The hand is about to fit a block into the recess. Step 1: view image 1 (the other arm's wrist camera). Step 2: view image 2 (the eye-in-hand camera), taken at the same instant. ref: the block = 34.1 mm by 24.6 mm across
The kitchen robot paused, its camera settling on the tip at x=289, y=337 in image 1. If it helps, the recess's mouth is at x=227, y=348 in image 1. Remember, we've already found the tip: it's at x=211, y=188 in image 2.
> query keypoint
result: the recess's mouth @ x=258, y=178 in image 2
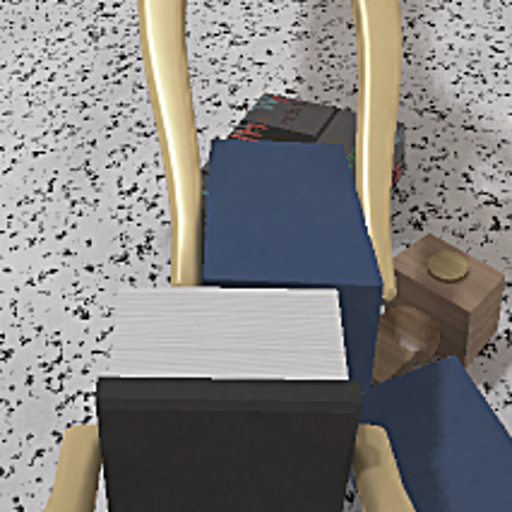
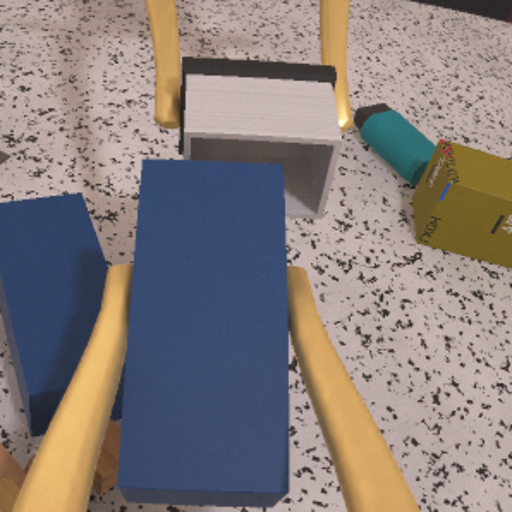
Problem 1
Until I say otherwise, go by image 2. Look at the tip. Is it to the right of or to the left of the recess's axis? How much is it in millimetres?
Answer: 12 mm left

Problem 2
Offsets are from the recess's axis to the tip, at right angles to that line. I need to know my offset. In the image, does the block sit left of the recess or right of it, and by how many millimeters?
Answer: Left of it, 12 mm

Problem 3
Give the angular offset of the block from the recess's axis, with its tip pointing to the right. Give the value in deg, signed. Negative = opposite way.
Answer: 1

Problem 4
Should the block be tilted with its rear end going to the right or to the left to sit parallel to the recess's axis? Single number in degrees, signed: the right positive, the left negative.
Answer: 1

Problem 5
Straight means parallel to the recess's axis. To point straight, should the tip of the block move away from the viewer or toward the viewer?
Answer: away

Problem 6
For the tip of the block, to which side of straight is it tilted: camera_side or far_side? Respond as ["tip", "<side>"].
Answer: ["tip", "camera_side"]

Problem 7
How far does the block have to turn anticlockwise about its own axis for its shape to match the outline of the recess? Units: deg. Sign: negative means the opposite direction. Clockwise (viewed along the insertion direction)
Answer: -1

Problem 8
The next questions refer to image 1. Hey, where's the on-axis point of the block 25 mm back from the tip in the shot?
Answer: x=284, y=277

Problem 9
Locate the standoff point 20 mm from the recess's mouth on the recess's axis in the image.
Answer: x=227, y=282

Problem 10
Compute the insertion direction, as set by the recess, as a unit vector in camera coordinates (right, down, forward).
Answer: [-0.03, 0.74, -0.67]

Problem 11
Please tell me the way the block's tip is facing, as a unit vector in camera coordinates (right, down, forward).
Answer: [-0.04, 0.60, -0.80]

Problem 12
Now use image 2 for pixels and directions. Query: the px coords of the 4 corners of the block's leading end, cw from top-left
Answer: x=142, y=158, x=283, y=163, x=271, y=215, x=146, y=210

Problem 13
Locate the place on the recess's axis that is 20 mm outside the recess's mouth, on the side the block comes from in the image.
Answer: x=261, y=237

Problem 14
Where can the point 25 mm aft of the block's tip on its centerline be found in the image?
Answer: x=208, y=276

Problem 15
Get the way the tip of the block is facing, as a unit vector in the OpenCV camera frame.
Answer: [0.04, -0.90, 0.43]

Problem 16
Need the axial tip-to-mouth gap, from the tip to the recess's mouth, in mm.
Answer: 4

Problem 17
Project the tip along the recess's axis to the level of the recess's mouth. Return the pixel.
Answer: x=211, y=177

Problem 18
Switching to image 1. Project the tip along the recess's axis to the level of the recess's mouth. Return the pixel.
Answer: x=290, y=351
